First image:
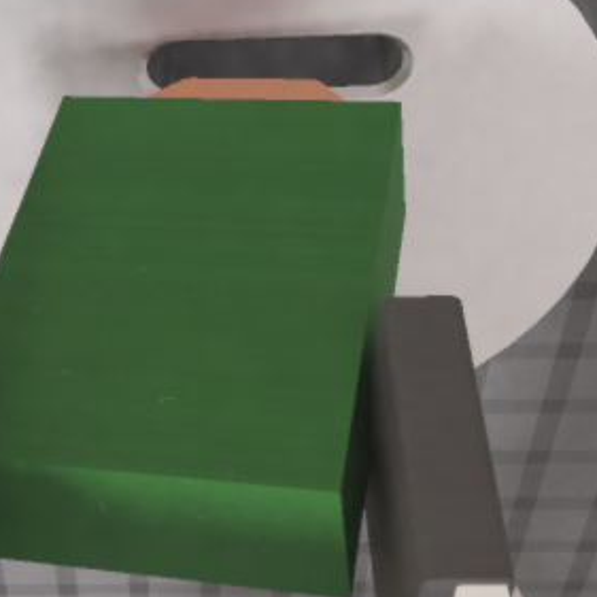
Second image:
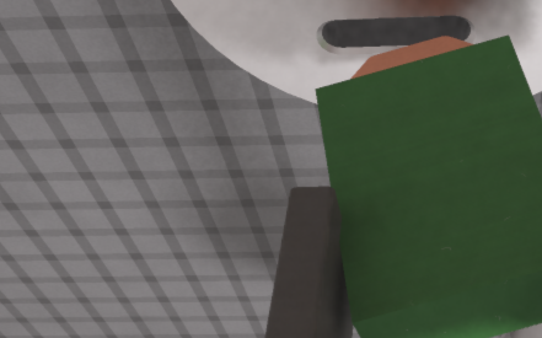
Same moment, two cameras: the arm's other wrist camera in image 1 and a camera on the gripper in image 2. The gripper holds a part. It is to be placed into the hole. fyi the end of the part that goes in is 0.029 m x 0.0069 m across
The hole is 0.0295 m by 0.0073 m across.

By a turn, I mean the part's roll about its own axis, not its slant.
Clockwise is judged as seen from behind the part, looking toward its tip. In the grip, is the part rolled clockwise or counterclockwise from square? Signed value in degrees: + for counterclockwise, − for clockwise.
7
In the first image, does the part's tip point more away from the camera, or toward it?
Away
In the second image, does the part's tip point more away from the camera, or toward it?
Away
